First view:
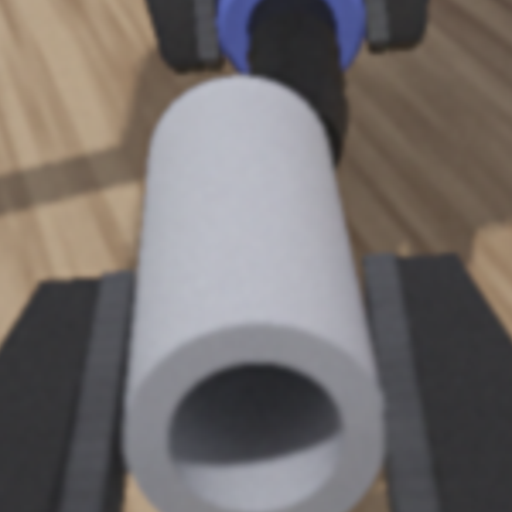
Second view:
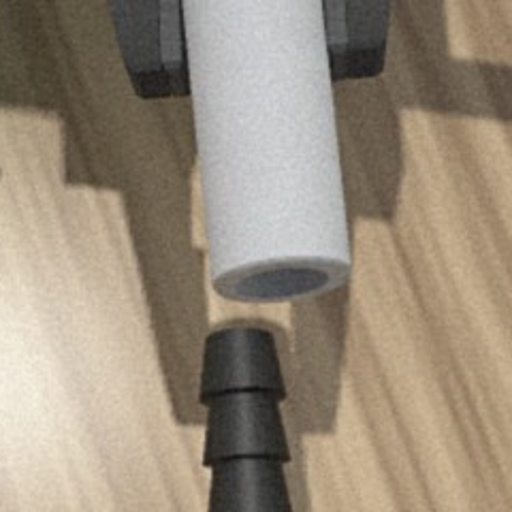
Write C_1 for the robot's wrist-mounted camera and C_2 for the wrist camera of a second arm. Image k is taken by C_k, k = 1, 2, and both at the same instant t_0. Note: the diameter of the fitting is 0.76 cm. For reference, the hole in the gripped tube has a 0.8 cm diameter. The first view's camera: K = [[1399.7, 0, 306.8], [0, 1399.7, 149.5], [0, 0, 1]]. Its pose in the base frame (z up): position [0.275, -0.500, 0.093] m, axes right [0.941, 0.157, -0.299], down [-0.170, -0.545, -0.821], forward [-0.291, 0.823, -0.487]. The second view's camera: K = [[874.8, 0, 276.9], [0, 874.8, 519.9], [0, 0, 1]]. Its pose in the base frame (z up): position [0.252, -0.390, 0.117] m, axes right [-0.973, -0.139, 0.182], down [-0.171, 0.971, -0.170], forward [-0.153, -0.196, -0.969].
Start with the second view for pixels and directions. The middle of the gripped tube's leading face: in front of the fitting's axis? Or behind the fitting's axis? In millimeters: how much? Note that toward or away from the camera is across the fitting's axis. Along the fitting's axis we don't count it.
in front, 2 mm
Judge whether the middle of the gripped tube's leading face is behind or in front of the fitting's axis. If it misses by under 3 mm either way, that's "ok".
ok
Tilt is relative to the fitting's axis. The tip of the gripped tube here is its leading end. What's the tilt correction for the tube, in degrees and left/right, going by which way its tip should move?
2° left
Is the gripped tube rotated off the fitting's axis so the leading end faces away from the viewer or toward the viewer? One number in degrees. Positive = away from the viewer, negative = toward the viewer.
4
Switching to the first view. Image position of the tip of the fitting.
[300, 149]
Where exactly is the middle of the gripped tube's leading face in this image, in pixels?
[239, 160]
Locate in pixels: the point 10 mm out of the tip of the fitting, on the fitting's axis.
[305, 221]
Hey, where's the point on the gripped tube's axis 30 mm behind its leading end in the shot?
[254, 409]
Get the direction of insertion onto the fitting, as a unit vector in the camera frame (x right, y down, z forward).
[-0.04, -0.46, 0.89]
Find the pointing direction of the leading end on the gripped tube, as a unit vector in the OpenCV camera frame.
[-0.07, -0.38, 0.92]
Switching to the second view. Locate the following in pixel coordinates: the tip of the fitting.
[239, 338]
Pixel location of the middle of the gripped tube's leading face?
[282, 283]
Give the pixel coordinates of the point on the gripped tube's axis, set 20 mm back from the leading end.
[257, 53]
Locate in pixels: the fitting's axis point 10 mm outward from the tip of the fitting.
[232, 228]
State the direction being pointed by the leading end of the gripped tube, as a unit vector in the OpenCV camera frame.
[0.11, 0.99, -0.03]
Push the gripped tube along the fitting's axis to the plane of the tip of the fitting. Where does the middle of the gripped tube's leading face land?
[285, 329]
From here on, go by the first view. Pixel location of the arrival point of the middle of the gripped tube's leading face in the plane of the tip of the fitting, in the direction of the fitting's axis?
[239, 133]
